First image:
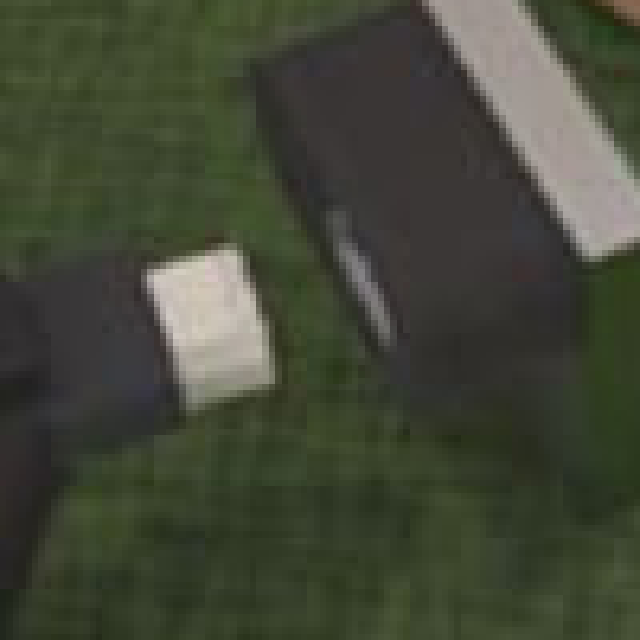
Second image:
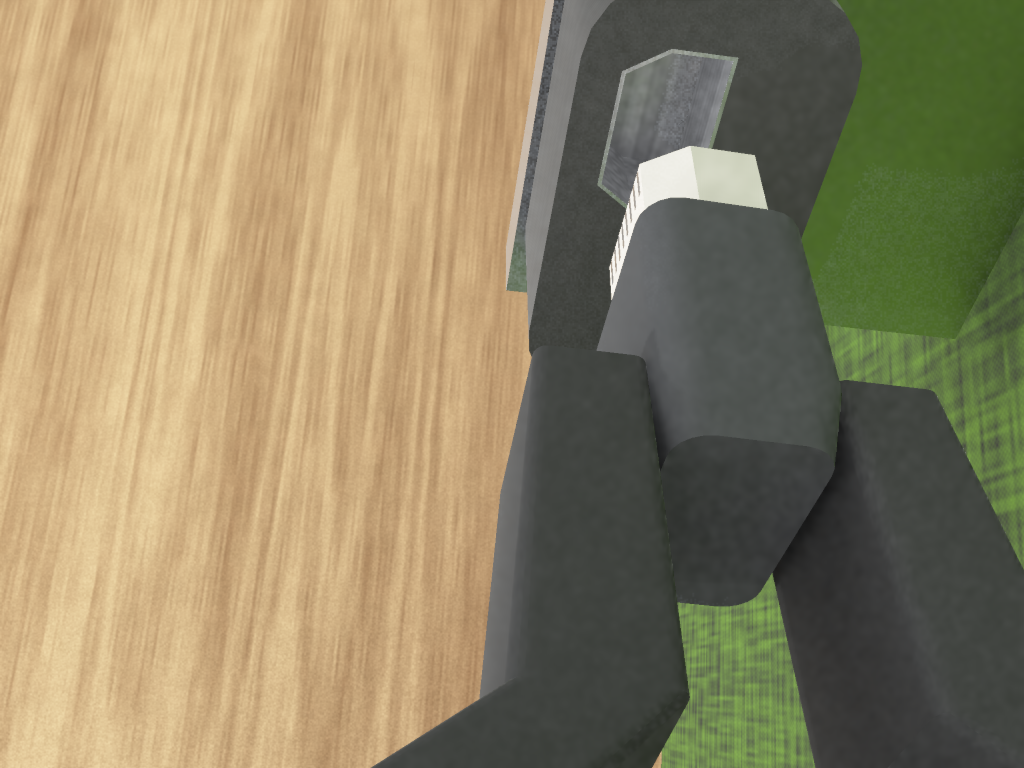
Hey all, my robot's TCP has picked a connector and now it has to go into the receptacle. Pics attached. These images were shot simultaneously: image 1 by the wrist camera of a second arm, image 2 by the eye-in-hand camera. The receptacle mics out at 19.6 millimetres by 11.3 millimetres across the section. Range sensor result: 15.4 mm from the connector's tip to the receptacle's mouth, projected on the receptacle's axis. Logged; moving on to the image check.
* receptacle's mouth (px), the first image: (359, 274)
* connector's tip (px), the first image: (252, 306)
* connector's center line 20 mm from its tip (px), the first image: (114, 347)
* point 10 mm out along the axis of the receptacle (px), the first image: (294, 301)
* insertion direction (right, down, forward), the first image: [0.90, -0.38, 0.23]
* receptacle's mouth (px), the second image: (661, 136)
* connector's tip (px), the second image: (674, 223)
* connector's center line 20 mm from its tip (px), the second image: (693, 360)
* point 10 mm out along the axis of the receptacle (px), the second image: (672, 180)
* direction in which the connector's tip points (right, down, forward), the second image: [0.02, -0.73, 0.69]
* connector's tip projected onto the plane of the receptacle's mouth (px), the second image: (657, 151)
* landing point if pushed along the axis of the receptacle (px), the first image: (354, 264)

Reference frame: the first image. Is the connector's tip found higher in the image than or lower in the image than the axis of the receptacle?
higher

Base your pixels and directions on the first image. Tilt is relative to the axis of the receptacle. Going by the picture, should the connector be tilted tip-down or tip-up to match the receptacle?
tip-up

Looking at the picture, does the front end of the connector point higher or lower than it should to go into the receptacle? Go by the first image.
lower

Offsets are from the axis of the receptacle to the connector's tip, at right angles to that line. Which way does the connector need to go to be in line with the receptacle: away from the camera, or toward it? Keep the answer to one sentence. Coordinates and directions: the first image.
It needs to go toward the camera.

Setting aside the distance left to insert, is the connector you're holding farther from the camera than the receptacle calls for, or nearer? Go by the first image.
Farther

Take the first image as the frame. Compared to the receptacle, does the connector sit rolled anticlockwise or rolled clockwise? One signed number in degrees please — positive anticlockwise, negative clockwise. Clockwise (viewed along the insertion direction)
-1.0

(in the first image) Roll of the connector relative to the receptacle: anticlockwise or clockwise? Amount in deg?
clockwise, 1.0 degrees

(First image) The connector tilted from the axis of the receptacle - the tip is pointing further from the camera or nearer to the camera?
nearer

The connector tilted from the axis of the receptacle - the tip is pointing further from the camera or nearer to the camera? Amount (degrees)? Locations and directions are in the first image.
nearer, 2.6 degrees

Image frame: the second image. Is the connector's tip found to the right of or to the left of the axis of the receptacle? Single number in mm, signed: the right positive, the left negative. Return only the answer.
-0.9
